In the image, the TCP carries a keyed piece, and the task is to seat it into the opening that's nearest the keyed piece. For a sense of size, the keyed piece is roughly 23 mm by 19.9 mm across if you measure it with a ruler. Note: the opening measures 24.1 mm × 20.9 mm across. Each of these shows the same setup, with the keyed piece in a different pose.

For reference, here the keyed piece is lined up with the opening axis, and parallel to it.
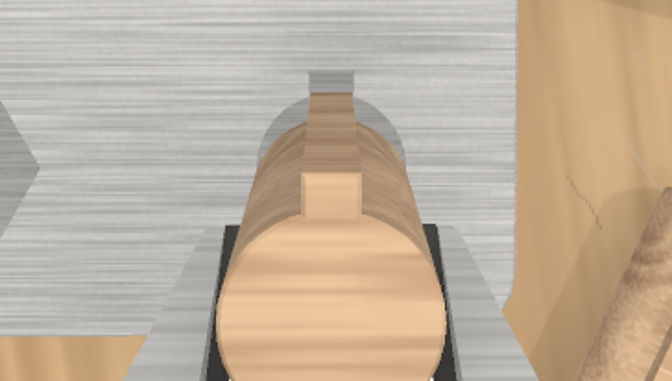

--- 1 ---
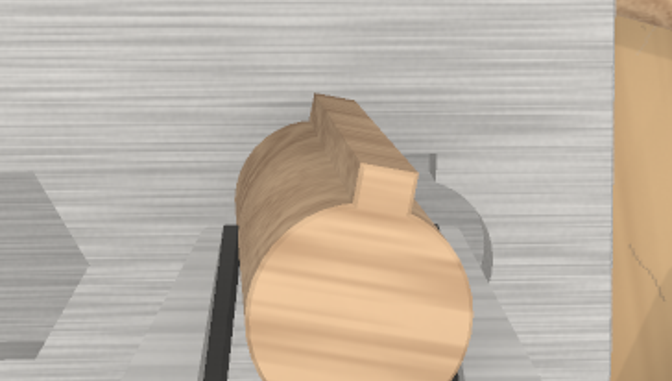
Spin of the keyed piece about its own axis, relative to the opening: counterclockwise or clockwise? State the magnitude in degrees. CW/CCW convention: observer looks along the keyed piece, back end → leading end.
11 deg clockwise
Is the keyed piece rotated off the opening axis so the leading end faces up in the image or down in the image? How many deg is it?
1 deg down
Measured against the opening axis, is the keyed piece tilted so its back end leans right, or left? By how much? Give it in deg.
3 deg right
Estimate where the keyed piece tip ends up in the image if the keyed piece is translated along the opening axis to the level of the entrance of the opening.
(313, 197)

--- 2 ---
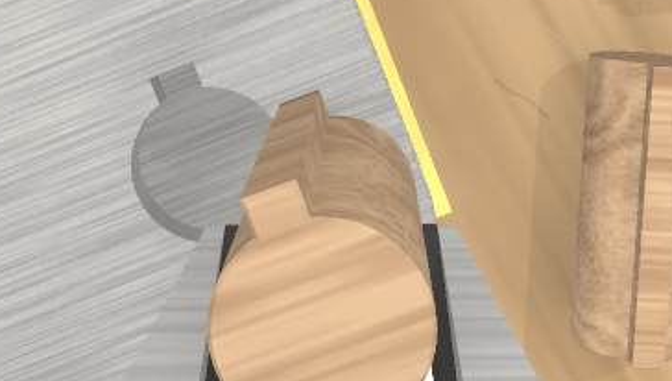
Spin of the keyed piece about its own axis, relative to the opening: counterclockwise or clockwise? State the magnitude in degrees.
1 deg clockwise
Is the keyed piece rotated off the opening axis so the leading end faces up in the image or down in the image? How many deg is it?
1 deg up
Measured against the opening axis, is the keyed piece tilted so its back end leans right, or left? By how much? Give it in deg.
2 deg left
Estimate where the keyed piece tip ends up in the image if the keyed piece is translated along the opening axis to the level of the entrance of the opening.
(336, 176)

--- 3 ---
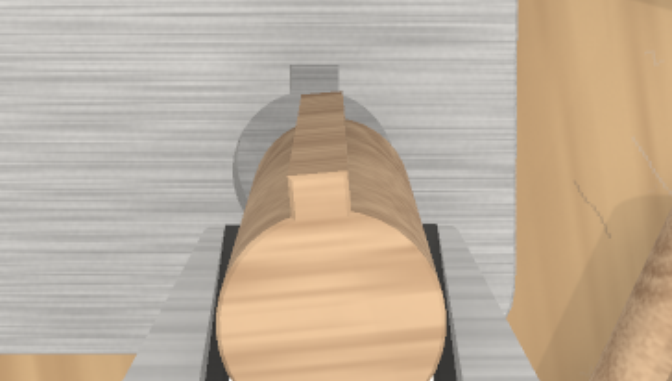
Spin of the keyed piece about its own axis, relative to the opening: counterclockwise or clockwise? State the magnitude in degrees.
5 deg counterclockwise
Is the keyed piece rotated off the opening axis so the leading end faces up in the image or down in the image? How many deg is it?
0 deg
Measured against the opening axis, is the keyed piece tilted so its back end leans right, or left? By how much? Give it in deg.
1 deg right
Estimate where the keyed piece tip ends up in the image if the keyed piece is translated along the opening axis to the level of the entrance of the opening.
(331, 190)

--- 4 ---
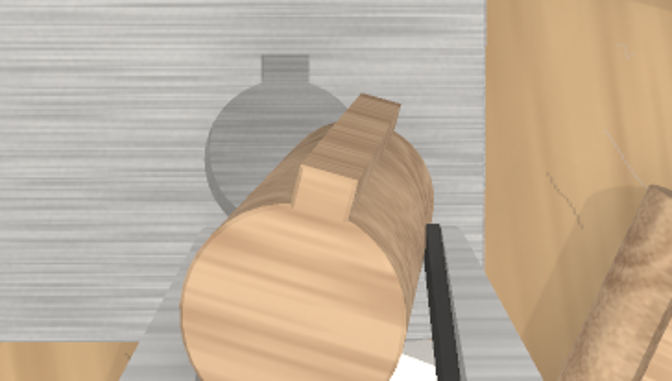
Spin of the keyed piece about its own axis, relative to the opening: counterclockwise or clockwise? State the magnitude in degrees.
14 deg clockwise
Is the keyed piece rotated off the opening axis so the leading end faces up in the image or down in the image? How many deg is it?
0 deg
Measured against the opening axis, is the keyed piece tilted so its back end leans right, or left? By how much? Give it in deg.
8 deg left
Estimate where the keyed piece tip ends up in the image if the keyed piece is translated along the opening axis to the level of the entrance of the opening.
(354, 189)

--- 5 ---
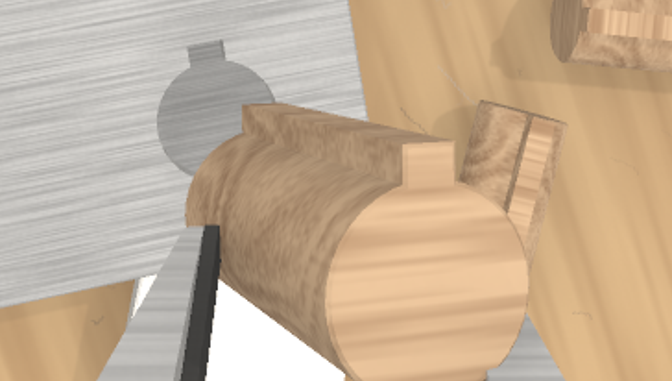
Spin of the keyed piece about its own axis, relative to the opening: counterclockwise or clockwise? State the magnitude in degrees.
9 deg clockwise
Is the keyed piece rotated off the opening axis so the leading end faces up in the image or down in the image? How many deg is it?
2 deg down
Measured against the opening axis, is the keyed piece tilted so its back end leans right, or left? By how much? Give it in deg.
11 deg right
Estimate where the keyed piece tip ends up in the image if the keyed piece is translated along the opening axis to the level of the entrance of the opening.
(220, 140)

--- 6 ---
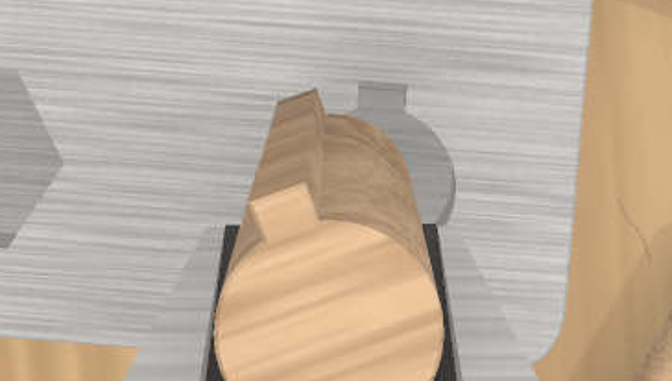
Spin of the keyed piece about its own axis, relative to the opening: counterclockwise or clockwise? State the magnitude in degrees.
24 deg counterclockwise
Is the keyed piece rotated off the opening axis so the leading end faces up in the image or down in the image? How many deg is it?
0 deg
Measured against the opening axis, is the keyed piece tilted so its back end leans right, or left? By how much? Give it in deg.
1 deg right
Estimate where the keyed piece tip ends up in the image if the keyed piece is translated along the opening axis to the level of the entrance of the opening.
(333, 182)

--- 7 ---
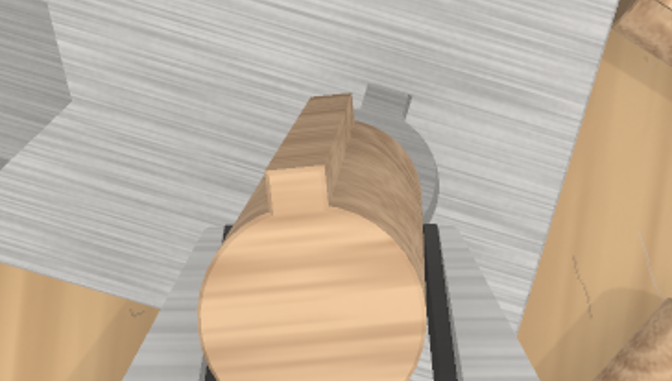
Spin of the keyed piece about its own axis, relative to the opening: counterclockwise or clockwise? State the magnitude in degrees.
23 deg counterclockwise
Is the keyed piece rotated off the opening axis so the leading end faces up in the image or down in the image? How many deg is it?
1 deg down
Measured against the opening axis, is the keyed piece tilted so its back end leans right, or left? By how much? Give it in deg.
3 deg left
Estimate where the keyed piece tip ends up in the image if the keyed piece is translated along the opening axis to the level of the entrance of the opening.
(343, 180)
